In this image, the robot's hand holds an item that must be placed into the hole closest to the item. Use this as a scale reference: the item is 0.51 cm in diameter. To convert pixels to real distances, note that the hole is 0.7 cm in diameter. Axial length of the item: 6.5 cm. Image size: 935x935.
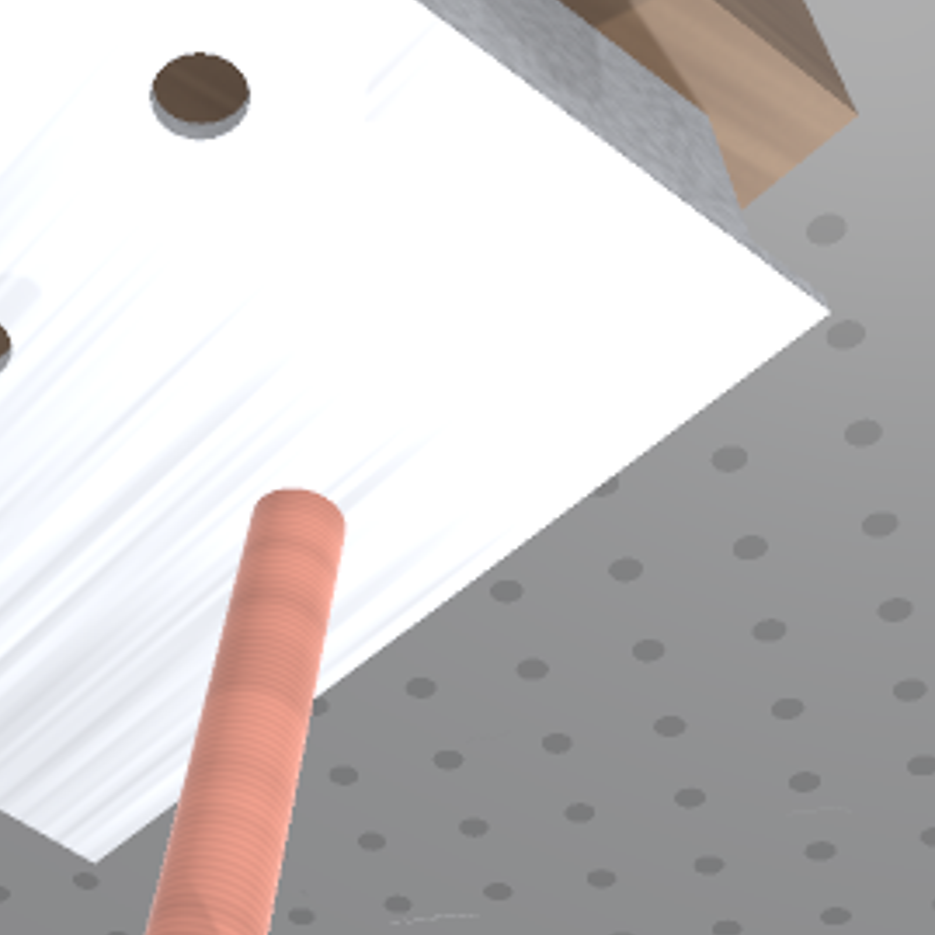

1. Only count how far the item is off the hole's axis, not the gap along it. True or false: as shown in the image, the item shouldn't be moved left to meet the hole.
False

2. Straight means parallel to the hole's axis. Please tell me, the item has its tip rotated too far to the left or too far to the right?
Too far to the right.

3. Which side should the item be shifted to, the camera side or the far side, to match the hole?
The camera side, 4 mm.

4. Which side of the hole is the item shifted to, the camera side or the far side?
The far side, 4 mm.
